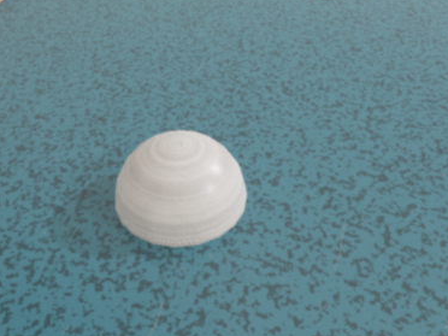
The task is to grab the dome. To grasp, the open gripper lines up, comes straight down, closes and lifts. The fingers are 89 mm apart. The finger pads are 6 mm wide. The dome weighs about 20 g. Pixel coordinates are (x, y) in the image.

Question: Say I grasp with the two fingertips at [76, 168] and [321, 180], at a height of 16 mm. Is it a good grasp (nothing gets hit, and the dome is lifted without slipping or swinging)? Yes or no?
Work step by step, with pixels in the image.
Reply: Way in: clear.
The fingers overlap it by 9 mm from their tips.
They meet a corner or a slope.
That's too steep for friction to hold.
Answer: No
